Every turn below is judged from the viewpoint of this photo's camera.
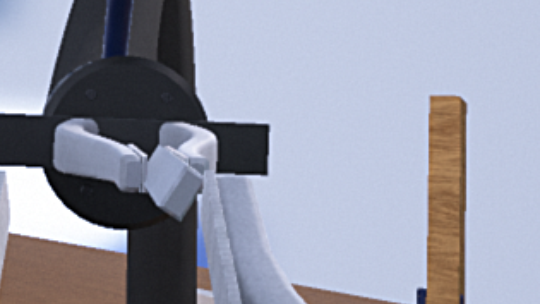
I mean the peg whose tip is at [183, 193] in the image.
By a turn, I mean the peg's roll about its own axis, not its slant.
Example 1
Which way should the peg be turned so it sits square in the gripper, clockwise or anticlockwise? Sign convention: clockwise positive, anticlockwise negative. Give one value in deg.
-32
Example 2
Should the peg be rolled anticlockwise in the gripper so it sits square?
yes
